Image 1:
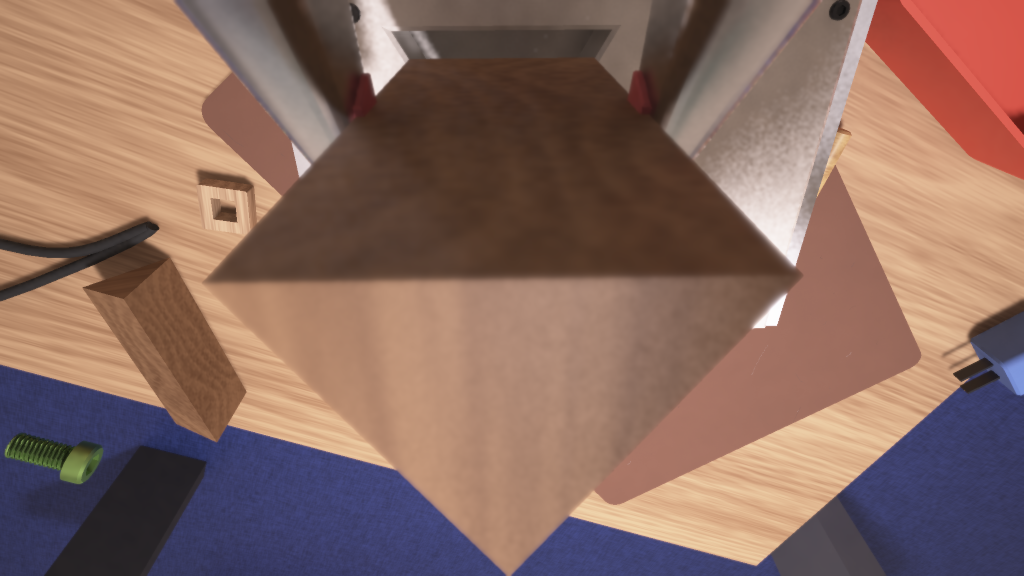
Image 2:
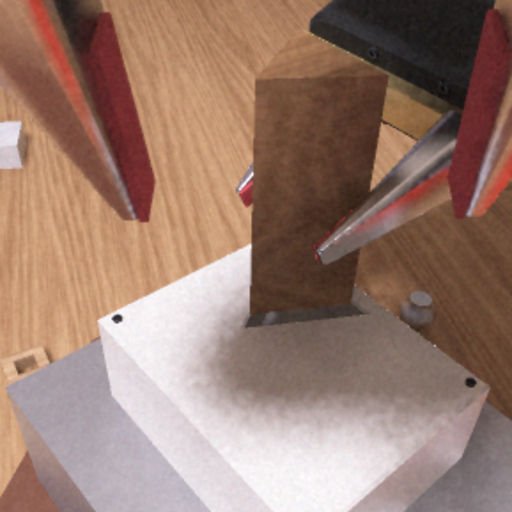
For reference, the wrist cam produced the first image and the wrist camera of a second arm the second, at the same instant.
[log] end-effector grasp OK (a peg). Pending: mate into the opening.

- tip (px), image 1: [502, 112]
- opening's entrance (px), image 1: [502, 97]
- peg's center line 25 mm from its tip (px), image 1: [503, 144]
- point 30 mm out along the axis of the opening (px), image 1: [503, 132]
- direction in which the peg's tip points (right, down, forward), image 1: [-0.02, -0.52, 0.85]
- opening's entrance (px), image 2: [298, 294]
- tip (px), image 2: [294, 288]
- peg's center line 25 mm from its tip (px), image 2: [299, 239]
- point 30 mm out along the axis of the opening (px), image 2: [303, 236]
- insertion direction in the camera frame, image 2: [-0.08, 0.74, 0.67]
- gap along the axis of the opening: 5 mm
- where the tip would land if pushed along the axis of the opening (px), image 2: [294, 297]
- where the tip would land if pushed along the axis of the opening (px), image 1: [502, 108]
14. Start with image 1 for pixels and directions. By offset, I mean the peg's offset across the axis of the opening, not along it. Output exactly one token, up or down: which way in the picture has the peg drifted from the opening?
down
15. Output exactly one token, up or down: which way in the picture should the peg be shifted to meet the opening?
up
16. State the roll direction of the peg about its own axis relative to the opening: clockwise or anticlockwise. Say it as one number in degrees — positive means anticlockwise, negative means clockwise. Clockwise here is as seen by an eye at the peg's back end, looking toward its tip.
0
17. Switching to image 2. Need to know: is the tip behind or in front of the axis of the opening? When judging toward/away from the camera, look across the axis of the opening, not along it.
in front
